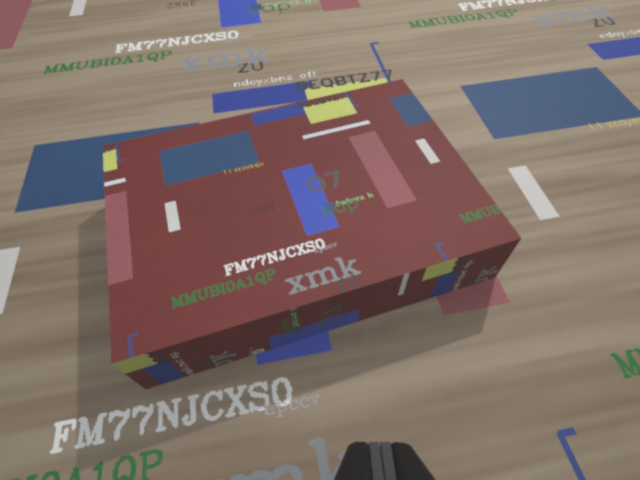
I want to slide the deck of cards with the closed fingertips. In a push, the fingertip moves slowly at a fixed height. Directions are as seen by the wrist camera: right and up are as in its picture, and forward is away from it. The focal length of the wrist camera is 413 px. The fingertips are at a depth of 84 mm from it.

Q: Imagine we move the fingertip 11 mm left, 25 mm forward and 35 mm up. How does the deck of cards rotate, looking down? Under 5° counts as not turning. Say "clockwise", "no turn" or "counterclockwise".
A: no turn
